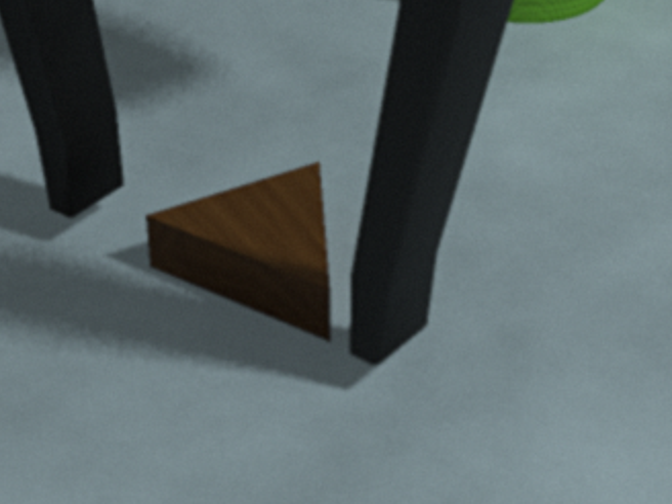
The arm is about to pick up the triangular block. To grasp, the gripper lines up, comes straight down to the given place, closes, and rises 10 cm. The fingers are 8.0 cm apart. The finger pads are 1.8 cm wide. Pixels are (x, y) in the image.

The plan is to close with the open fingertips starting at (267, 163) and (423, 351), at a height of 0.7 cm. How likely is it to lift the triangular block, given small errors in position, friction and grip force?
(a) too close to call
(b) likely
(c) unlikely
a
